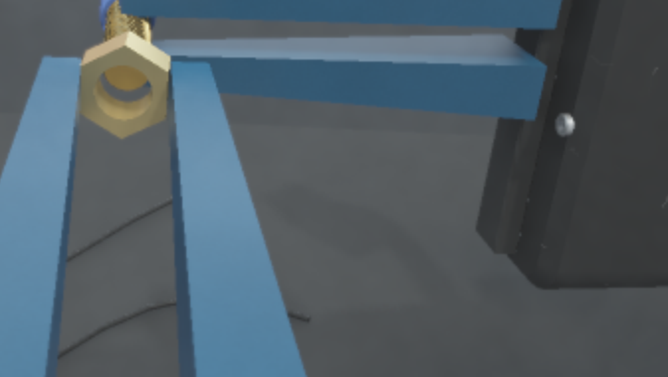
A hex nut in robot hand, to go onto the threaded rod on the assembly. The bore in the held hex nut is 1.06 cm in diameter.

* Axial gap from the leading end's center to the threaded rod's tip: 3.5 mm
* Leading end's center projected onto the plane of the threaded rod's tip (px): (127, 69)

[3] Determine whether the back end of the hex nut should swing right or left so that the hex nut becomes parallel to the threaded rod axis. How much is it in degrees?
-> Right, 5 deg

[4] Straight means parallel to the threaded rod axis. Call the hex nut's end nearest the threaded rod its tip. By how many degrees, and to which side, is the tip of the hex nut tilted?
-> 5° to the right
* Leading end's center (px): (127, 76)

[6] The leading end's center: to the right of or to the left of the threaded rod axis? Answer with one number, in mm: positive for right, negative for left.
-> 0.0
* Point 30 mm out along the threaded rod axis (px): (126, 134)
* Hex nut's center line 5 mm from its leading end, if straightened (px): (127, 86)
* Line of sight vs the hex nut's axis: 22 deg
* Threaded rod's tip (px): (127, 68)
